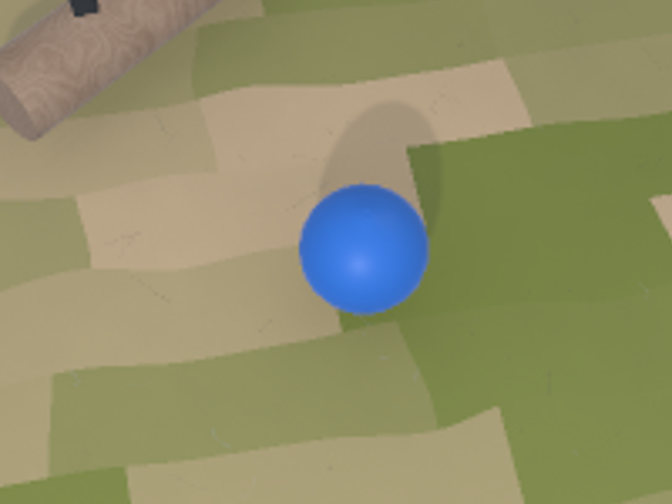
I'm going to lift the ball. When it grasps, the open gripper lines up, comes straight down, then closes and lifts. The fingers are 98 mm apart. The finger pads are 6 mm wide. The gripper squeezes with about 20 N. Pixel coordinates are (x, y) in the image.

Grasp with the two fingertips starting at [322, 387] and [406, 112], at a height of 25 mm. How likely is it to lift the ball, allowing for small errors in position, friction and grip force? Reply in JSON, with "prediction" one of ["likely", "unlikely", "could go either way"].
{"prediction": "could go either way"}
